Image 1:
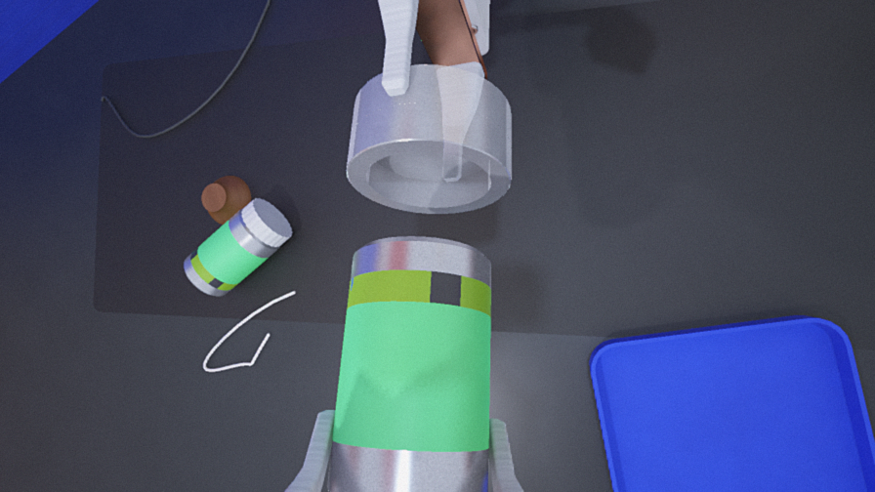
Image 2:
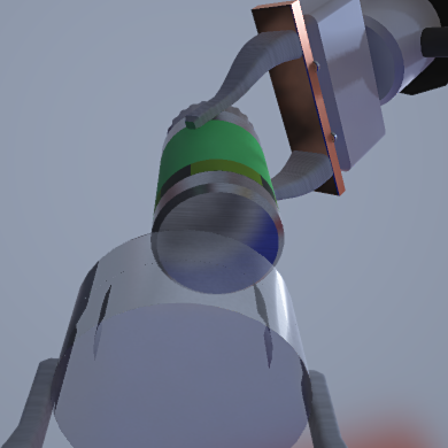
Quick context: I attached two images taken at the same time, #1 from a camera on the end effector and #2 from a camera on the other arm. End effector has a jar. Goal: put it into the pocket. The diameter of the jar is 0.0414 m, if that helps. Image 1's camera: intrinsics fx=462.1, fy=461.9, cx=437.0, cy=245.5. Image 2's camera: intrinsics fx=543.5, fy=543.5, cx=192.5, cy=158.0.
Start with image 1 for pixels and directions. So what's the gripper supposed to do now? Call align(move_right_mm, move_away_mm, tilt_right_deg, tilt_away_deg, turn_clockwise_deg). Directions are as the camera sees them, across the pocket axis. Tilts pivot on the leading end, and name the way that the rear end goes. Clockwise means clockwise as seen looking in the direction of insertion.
align(0.4, 10.1, 0, 0, 0)
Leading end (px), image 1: (422, 257)
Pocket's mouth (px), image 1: (428, 183)
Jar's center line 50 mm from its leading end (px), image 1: (411, 434)
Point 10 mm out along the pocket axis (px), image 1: (427, 209)
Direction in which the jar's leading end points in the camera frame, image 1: [0.05, -0.95, 0.31]
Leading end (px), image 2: (217, 245)
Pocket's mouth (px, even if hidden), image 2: (184, 320)
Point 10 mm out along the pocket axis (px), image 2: (184, 294)
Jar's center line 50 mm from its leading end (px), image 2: (212, 171)
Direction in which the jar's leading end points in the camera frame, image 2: [0.00, 0.43, -0.90]
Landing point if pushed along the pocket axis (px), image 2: (222, 312)
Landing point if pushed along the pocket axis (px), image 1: (428, 169)
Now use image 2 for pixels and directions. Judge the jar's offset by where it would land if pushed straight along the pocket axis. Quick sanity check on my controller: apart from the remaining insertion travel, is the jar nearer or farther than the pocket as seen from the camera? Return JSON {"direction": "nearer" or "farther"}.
{"direction": "nearer"}
